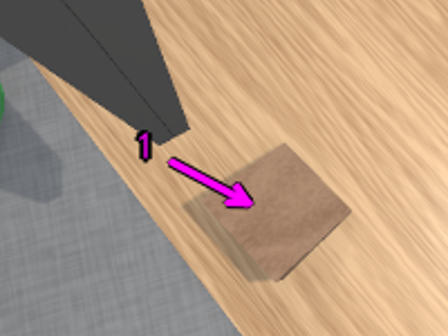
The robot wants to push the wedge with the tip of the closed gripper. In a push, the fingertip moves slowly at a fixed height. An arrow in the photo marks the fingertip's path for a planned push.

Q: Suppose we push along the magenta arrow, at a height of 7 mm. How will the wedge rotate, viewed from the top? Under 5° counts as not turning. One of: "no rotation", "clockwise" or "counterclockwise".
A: no rotation
